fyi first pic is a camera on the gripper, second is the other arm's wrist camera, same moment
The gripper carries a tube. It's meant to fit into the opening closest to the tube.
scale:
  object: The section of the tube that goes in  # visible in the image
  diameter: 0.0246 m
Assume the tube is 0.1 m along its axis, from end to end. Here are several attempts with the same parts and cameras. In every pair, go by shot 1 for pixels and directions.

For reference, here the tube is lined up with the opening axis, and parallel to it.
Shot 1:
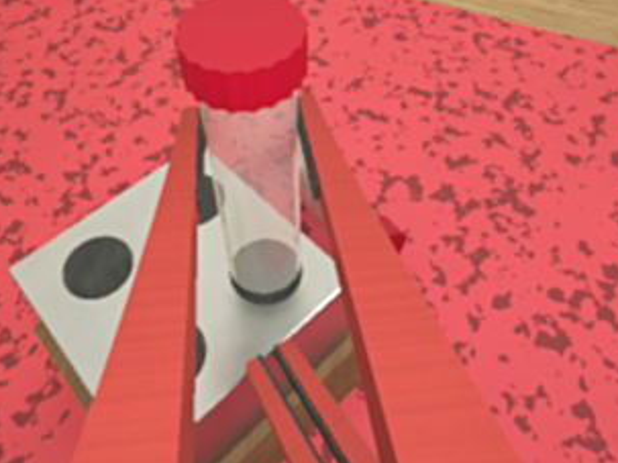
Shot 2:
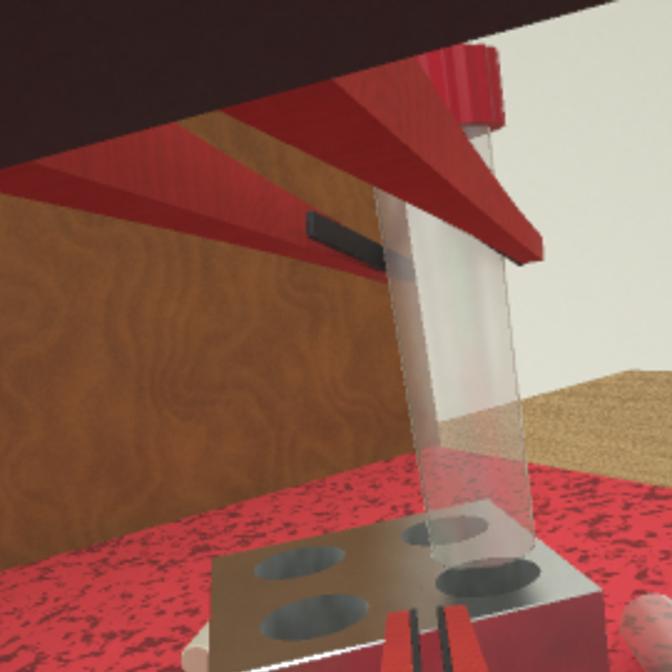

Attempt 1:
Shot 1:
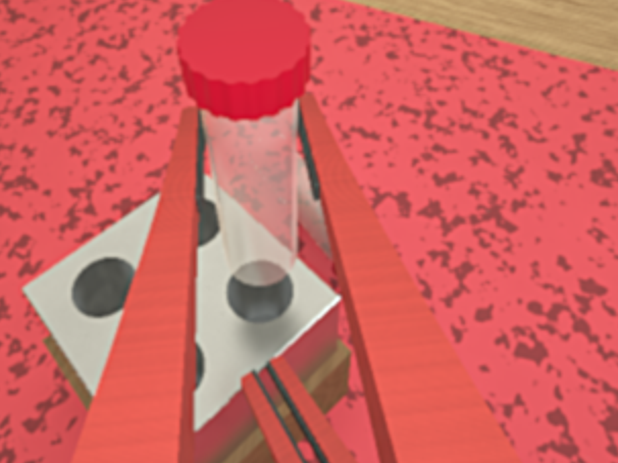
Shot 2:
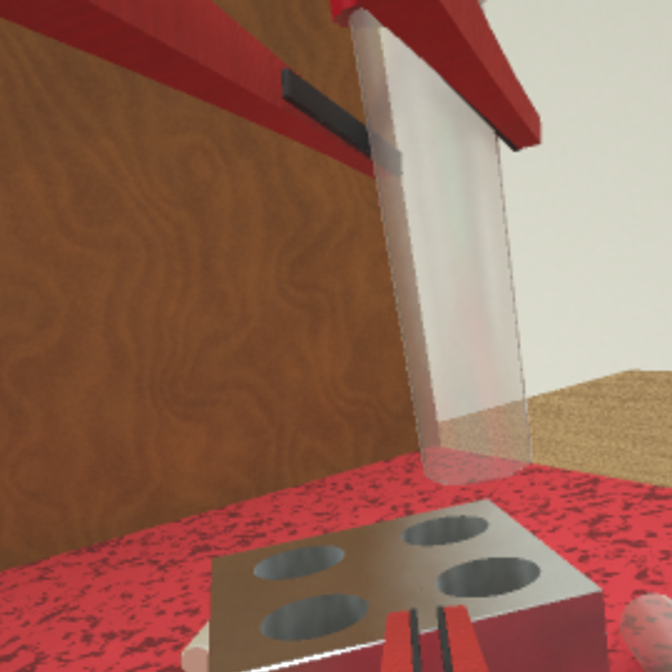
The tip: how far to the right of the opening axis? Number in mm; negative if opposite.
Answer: +1.8

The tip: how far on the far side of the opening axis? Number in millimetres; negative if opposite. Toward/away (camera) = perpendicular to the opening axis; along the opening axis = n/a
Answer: -1.0

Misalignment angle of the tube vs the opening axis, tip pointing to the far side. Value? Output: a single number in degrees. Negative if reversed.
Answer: +3

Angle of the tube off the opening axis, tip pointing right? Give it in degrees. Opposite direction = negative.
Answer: -1
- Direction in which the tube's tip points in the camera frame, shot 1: [0.05, 0.68, 0.73]

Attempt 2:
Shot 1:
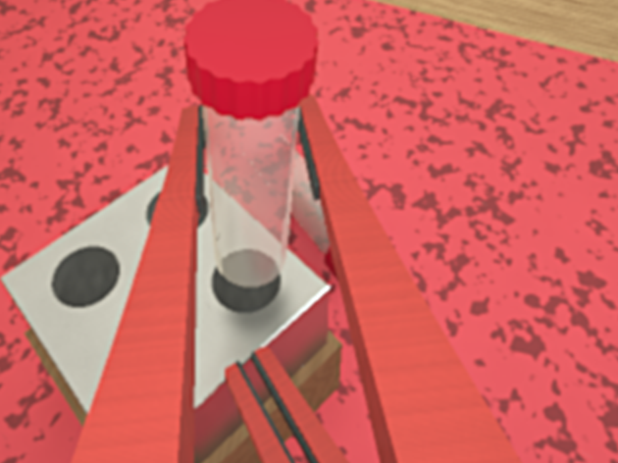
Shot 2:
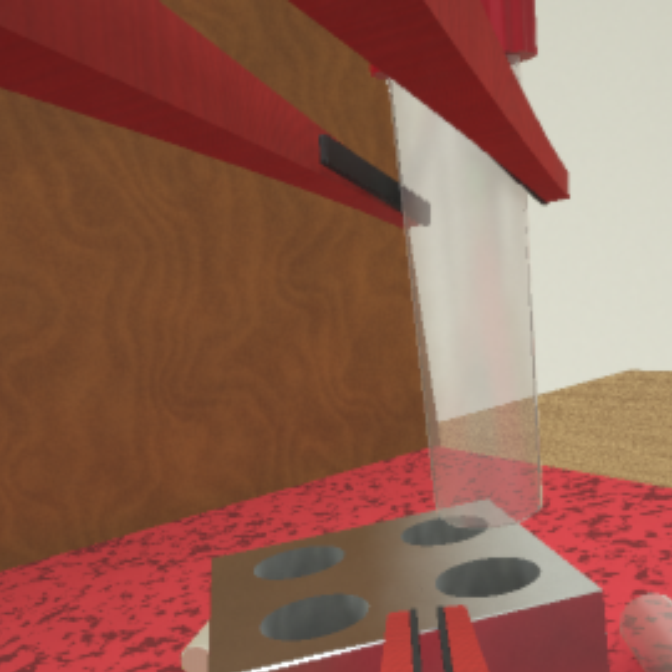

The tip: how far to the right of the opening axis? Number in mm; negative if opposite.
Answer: +2.7

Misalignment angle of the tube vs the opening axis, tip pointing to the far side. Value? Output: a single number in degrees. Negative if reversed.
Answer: +3

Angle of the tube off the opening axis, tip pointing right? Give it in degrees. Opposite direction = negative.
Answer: -4
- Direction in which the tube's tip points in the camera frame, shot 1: [-0.01, 0.69, 0.73]
